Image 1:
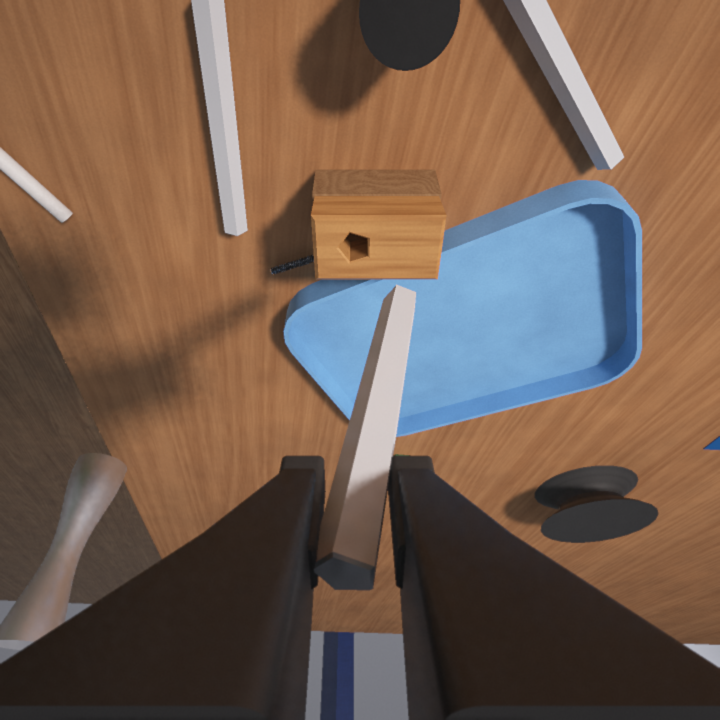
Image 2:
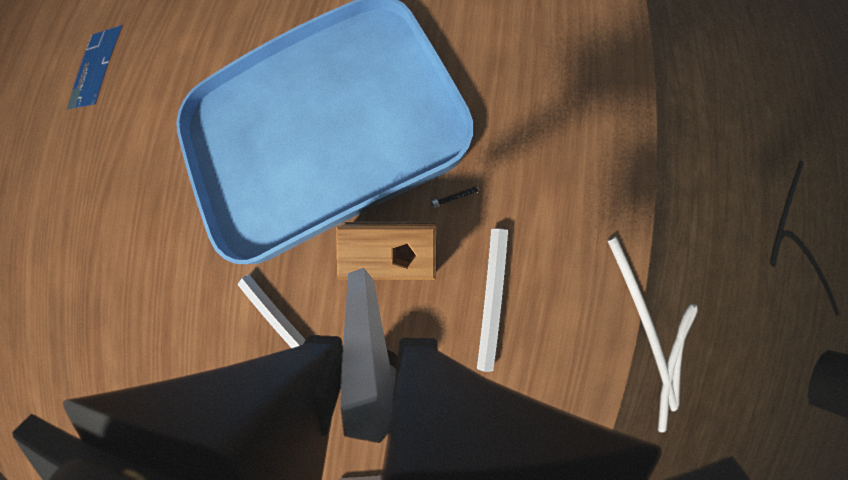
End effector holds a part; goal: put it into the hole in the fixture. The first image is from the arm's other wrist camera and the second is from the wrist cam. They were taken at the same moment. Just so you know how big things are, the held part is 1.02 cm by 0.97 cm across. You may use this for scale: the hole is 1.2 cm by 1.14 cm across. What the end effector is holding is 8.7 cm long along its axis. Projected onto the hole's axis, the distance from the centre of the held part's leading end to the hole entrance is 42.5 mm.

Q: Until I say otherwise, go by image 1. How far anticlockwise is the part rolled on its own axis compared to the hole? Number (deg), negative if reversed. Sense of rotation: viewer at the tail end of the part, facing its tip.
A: 0.0

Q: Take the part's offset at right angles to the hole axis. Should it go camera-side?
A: No.

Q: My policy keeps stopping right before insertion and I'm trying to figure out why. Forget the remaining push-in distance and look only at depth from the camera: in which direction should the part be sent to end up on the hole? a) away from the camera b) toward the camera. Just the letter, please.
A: a

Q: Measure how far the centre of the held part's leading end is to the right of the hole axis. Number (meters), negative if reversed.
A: 0.015

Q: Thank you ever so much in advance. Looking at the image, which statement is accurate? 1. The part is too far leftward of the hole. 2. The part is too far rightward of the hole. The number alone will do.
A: 2

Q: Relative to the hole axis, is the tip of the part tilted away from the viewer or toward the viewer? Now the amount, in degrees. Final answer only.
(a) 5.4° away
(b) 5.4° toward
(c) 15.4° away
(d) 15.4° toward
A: a

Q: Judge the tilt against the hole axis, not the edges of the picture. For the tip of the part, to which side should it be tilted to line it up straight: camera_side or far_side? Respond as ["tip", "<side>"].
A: ["tip", "camera_side"]

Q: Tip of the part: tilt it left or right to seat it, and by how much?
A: Left by 9.8°

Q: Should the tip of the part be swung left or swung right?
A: It should be swung left.
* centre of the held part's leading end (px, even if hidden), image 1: (401, 299)
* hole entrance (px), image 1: (354, 248)
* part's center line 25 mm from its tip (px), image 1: (391, 344)
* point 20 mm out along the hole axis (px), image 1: (354, 274)
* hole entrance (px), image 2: (403, 255)
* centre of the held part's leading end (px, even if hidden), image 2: (359, 280)
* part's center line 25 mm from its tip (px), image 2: (360, 301)
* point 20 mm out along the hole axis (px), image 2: (400, 261)
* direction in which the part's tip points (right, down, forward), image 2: [-0.18, -0.17, 0.97]
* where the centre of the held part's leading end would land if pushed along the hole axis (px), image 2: (374, 263)
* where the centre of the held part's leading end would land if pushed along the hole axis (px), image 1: (392, 238)

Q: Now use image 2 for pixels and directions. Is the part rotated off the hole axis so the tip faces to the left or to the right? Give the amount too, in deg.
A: 10.2° left
